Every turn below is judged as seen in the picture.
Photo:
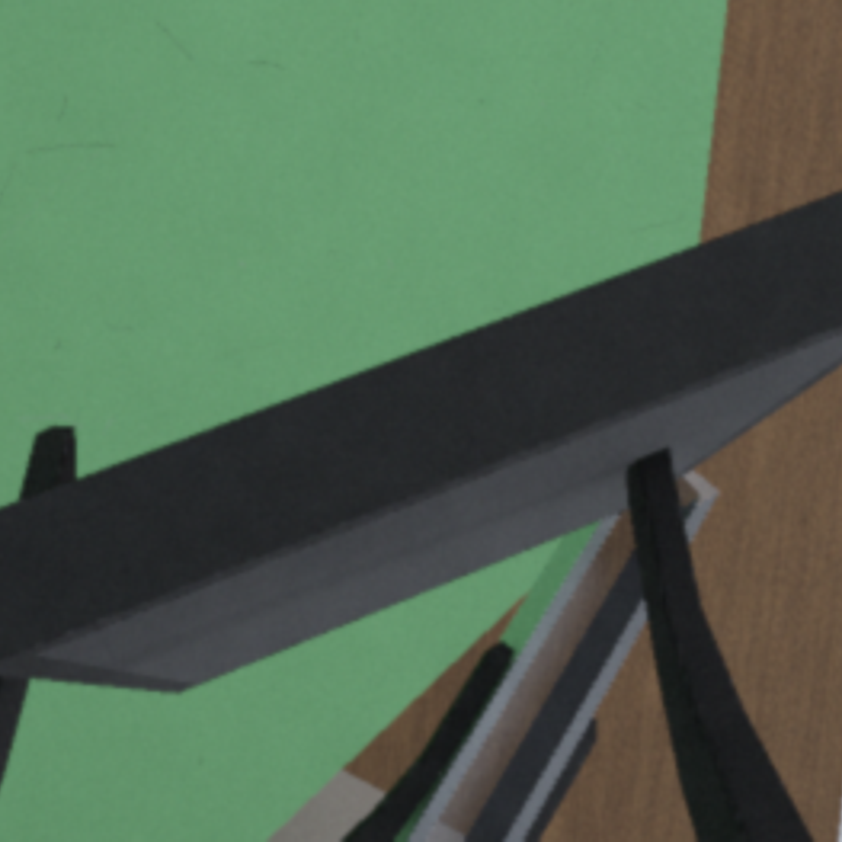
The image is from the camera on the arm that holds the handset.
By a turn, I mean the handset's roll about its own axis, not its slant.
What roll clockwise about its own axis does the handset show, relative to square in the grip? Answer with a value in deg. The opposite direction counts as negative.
-21
